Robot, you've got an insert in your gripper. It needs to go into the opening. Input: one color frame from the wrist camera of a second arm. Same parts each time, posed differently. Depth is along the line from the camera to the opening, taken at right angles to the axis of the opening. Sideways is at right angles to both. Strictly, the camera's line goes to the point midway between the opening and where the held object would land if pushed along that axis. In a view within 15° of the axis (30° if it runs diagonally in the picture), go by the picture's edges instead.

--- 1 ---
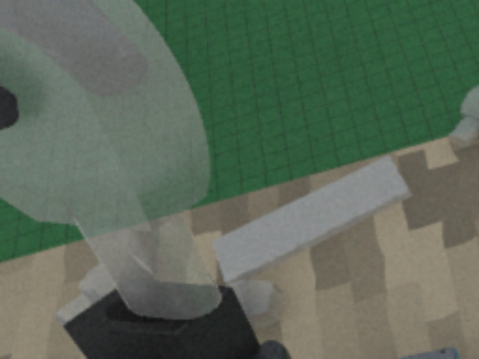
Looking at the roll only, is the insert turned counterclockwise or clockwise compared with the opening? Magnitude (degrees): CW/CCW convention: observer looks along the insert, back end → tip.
0°
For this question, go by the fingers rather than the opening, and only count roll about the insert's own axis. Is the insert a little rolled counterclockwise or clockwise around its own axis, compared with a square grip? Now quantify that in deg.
0°
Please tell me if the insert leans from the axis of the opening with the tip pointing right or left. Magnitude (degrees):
1° left
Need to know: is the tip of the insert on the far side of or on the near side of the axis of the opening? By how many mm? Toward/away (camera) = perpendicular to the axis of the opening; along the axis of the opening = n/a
4.4 mm to the near side

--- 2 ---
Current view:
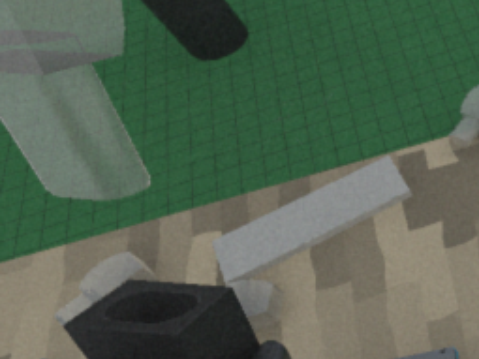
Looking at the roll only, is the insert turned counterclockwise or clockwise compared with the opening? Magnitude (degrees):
3° clockwise
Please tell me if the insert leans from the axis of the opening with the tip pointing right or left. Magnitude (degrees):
0°
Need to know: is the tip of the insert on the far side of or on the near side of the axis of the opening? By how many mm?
0.5 mm to the far side

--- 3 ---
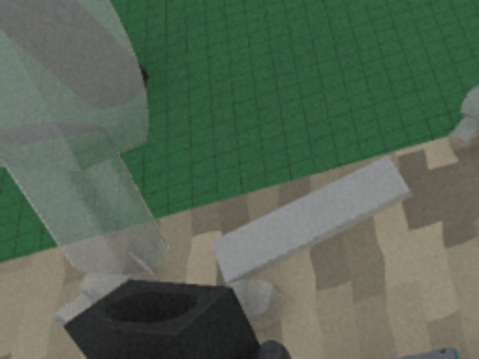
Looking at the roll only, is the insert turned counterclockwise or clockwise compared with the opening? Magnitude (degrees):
0°
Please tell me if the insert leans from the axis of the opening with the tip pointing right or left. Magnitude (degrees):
0°
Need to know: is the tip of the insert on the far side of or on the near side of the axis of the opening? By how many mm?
0.0 mm

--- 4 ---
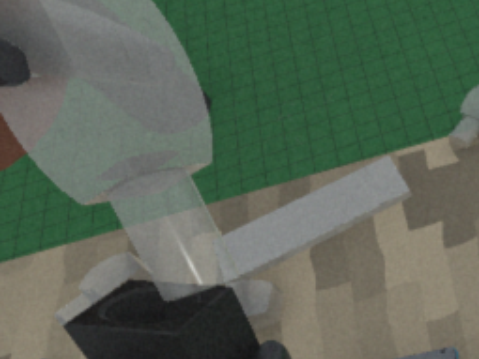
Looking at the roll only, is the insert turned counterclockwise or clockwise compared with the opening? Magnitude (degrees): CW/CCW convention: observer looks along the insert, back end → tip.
14° clockwise
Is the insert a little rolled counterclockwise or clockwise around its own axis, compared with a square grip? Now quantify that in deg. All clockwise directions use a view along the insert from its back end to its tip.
1° counterclockwise
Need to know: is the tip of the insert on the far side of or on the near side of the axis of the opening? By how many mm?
9.3 mm to the near side

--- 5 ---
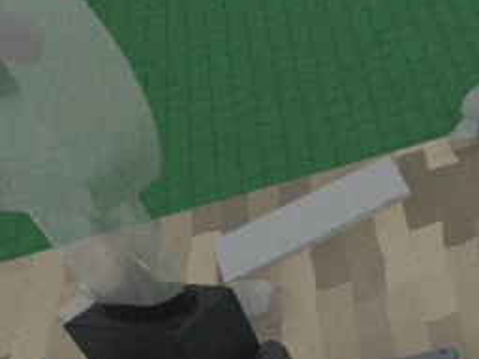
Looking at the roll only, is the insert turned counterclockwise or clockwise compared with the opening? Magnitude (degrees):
1° counterclockwise
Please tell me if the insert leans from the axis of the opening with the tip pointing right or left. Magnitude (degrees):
3° right
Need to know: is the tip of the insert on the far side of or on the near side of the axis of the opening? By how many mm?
0.1 mm to the near side

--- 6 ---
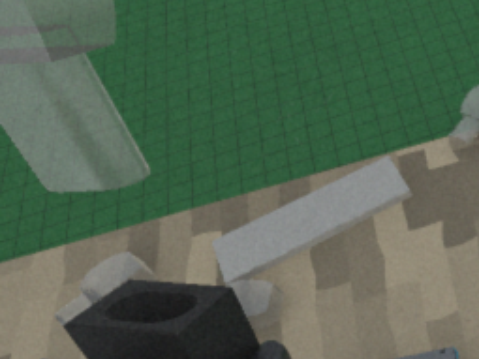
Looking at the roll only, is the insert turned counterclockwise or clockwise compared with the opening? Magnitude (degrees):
6° counterclockwise
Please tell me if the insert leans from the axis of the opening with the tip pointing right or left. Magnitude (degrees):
2° right
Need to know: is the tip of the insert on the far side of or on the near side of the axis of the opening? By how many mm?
2.7 mm to the far side

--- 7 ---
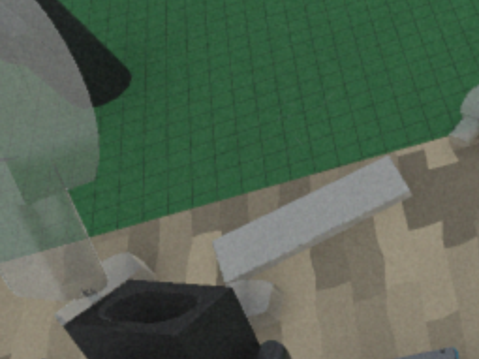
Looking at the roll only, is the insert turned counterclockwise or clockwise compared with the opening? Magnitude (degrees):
0°
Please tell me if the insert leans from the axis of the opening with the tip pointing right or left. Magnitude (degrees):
6° left
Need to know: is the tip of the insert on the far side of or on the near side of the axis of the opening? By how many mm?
12.6 mm to the far side

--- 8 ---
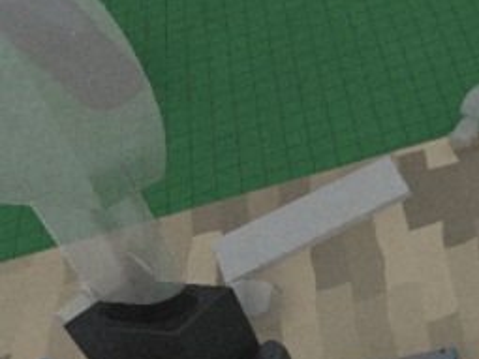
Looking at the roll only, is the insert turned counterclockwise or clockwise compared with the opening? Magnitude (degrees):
0°
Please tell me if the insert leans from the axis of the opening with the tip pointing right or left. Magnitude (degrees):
0°
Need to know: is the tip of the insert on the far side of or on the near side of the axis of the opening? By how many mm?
0.0 mm
